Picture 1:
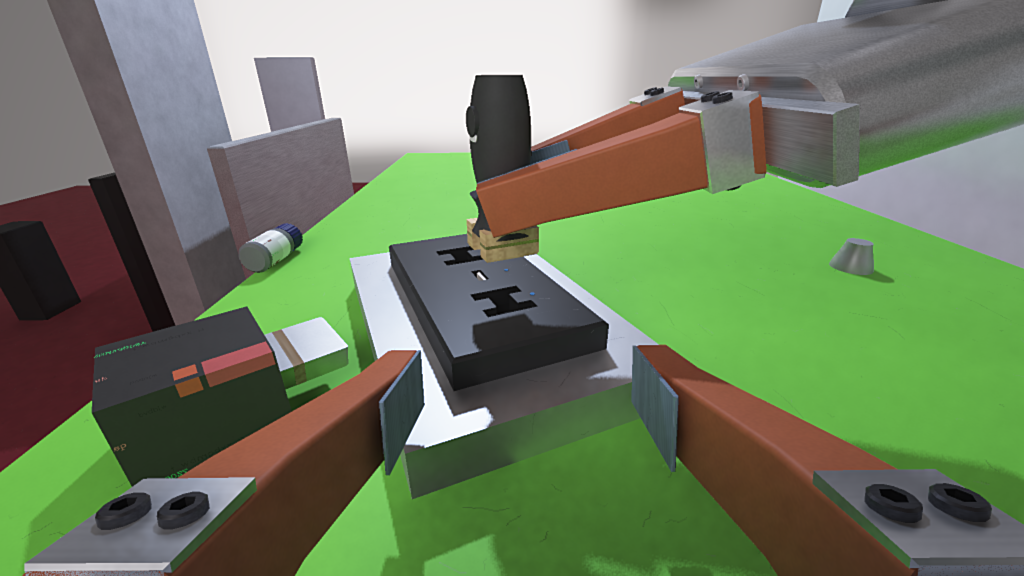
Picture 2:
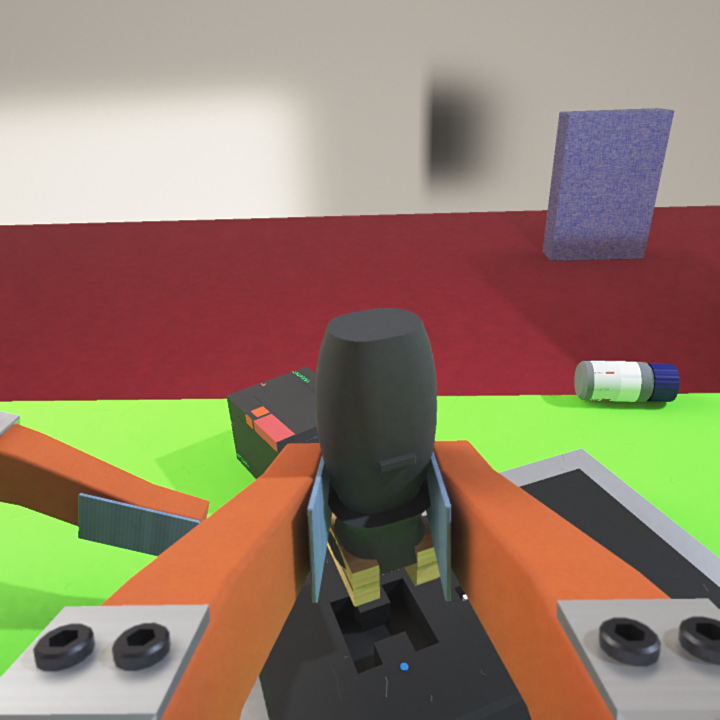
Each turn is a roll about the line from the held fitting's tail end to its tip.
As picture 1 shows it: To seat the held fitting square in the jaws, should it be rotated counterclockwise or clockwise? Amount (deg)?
clockwise, 22°

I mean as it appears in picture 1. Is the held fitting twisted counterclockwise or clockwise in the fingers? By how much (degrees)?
counterclockwise, 22°

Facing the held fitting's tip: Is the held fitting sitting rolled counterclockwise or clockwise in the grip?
clockwise

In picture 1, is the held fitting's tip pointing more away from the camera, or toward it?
away

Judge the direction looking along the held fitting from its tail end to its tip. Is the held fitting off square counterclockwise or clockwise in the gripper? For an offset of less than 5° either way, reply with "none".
counterclockwise
